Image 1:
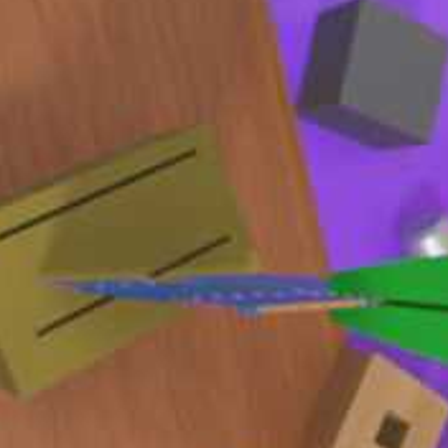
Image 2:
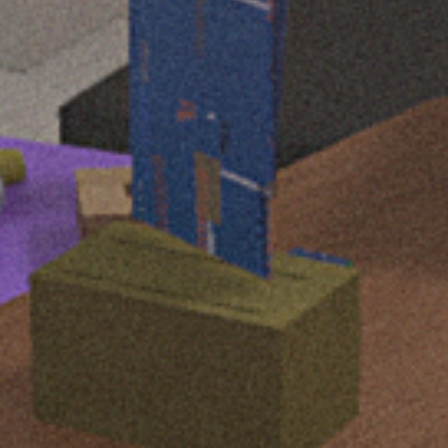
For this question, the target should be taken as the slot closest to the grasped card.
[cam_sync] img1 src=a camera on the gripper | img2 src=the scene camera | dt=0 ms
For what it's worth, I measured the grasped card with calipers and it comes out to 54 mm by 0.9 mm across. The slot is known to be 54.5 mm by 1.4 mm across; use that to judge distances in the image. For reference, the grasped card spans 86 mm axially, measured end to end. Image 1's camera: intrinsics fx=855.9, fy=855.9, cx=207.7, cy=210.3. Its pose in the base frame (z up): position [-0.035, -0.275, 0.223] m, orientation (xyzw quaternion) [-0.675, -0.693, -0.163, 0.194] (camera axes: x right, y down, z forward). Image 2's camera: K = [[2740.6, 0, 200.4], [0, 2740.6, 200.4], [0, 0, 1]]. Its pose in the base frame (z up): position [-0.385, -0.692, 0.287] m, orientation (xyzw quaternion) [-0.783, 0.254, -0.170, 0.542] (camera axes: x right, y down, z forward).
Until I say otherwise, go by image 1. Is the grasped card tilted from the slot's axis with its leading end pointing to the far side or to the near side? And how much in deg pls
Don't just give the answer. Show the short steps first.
If it were straight, the grasped card would be seen about 26° from end-on
It's seen about 26° from end-on
Its rear end leans 26 - 26 = 0°
Answer: 0°
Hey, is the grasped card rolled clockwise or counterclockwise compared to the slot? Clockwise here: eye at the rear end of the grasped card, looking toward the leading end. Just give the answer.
Clockwise
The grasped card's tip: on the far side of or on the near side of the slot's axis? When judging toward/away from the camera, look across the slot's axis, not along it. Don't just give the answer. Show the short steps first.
Image 1: leading end at [151, 279], slot at [139, 282]
Image 2: leading end at [199, 248], slot at [207, 258]
Let g be the gap along the axis, d the offset away from image 1's camera, and s the offset downward in image 1
s ≈ -1.1 mm
In image 1 it looks 2.7 mm out along the axis: 0.42 g + 0.91 d + 0.01 s = 2.7
In image 2 it looks 2.6 mm out along the axis: 0.93 g + 0.32 d + 0.19 s = 2.6
Solving: g = 2.4 mm, d = 1.9 mm
Answer: Far side
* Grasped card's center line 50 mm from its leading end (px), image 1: [267, 288]
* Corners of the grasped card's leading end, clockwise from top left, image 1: [46, 282], [243, 273], [243, 276], [46, 286]
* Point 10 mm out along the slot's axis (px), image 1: [157, 284]
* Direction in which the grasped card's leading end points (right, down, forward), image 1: [-0.49, 0.04, 0.87]
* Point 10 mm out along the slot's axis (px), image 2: [207, 220]
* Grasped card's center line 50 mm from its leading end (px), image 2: [198, 51]
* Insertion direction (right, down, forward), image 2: [0.01, 0.93, 0.36]
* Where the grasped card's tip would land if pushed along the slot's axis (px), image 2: [200, 257]
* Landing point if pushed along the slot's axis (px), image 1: [146, 279]
